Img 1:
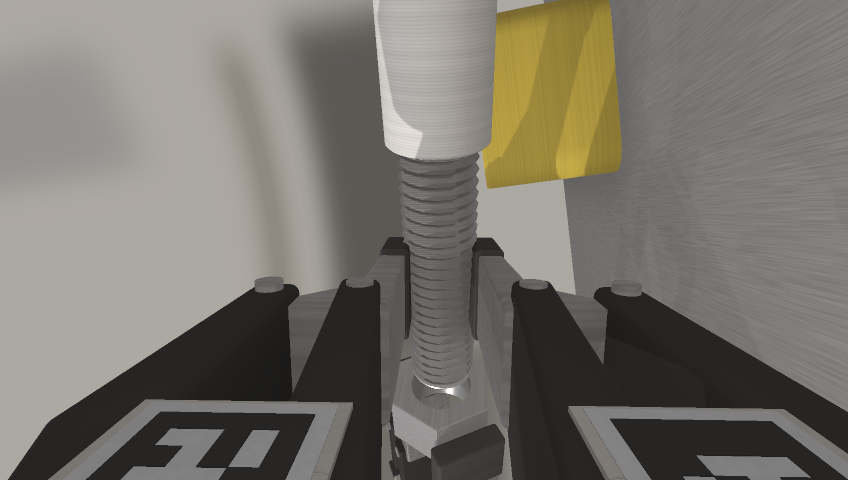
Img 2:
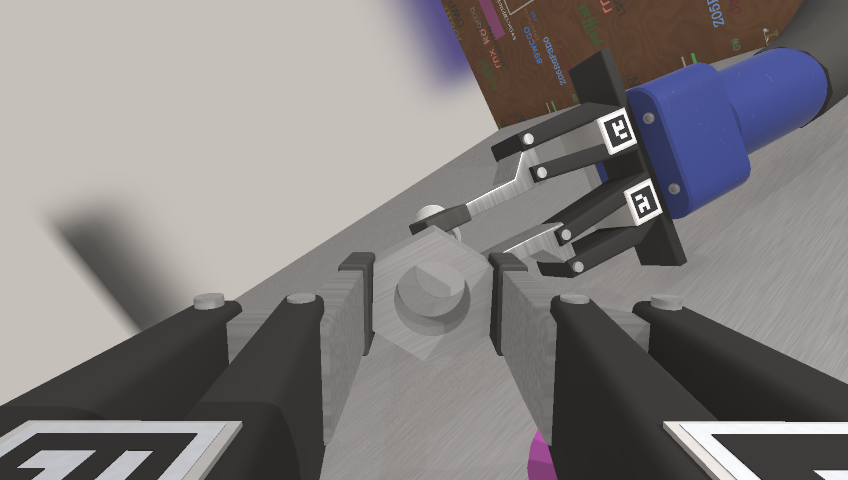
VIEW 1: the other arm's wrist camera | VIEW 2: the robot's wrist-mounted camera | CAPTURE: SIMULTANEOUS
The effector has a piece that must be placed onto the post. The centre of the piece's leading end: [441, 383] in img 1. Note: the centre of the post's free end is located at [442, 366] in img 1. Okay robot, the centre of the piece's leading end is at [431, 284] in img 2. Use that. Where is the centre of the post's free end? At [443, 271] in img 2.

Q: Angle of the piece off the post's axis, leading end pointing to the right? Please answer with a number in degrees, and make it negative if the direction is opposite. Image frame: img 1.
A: 0.0
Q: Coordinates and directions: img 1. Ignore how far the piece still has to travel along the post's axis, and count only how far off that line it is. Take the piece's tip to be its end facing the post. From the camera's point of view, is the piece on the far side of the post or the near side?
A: The far side
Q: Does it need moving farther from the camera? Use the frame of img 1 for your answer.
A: No.
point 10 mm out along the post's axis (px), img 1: [442, 387]
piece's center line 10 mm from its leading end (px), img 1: [441, 403]
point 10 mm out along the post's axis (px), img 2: [444, 278]
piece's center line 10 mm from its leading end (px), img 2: [431, 292]
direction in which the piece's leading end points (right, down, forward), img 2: [0.00, -0.14, 0.99]
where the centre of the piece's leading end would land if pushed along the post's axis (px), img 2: [430, 274]
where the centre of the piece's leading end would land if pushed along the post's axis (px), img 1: [440, 356]
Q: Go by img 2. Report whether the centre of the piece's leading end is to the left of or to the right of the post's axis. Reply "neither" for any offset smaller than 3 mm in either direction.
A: left
